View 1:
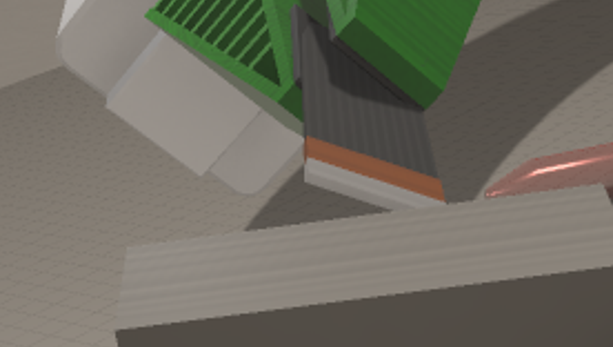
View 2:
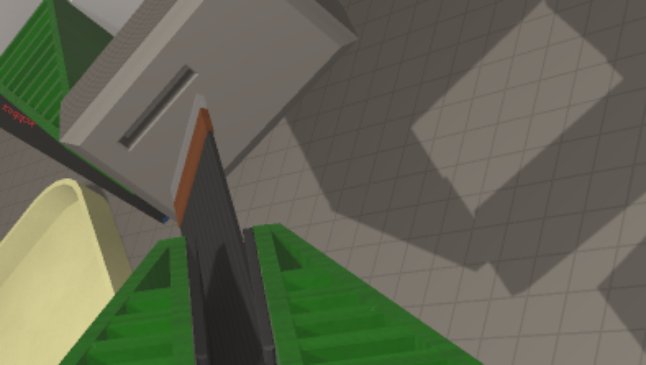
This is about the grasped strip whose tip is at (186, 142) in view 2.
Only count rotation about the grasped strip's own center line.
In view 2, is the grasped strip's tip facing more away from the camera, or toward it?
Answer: Away
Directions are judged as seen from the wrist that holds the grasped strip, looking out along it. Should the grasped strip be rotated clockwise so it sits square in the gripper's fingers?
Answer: No
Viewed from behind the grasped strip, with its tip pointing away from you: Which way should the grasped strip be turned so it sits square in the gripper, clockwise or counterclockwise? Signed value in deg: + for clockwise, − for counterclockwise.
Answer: -21.4
